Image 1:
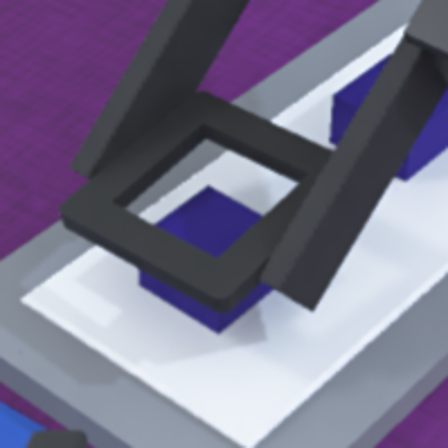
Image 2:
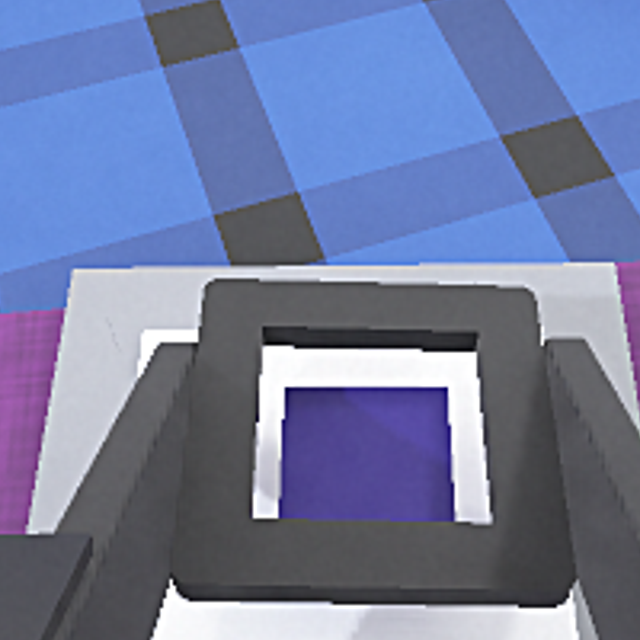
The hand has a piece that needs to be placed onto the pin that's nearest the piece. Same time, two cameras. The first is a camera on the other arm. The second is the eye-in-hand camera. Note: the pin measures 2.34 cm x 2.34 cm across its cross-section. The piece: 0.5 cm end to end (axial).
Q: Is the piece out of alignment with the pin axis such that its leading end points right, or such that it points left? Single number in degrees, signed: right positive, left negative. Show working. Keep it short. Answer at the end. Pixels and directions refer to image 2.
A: Leading end at (370, 438)
10 mm back along its center line: (375, 392)
If it were straight, that would be at (370, 401)
The difference has a component of 5.0 px right
At about 8.11 px/mm, that's 5.0 / 8.11 = 0.6 mm
Its upper end leans asin(0.6 / 10) = 3° that way, so its leading end points left
Answer: -3
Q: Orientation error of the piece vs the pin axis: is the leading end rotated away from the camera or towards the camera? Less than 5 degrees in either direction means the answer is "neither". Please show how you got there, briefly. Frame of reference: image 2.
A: If it were straight, the piece would be seen about 27° from end-on
It's seen about 34° from end-on
Its upper end leans 34 - 27 = 7° away from the camera, so its leading end points towards the camera
Answer: Towards
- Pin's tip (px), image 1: (213, 233)
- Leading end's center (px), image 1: (212, 203)
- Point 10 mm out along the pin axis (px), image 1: (213, 197)
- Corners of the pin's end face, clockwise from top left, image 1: (136, 236), (208, 184), (289, 230), (219, 286)
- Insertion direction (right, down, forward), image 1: [-0.03, 0.69, 0.72]
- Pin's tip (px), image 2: (366, 460)
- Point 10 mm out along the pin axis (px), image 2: (365, 426)
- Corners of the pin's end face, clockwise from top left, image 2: (283, 386), (448, 384), (456, 542), (277, 543)
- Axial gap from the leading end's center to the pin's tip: 7.7 mm
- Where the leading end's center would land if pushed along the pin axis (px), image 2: (371, 463)
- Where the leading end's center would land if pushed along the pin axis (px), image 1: (212, 231)
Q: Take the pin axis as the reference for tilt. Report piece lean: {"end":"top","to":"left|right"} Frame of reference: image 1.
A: {"end":"top","to":"left"}
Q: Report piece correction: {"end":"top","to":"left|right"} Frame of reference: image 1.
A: {"end":"top","to":"right"}
